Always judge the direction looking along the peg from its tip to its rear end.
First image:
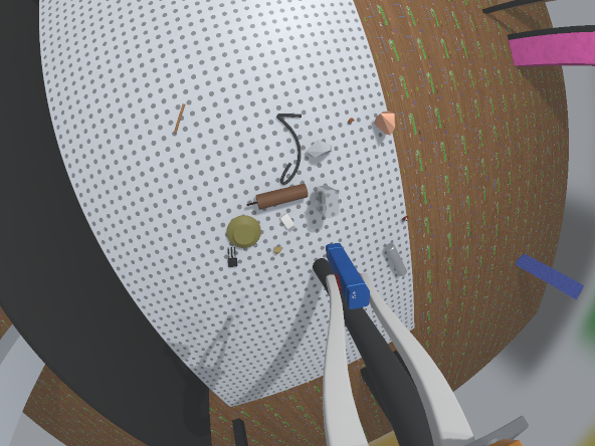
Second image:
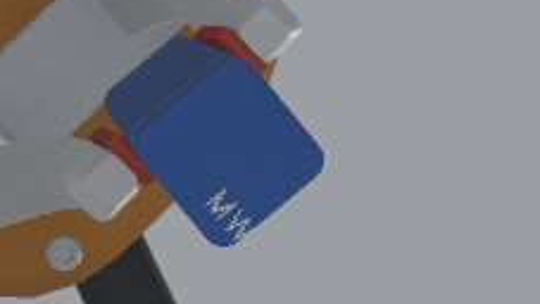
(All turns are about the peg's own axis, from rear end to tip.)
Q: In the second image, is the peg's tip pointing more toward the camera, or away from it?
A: Toward
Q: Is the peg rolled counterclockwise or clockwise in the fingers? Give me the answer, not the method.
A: Clockwise
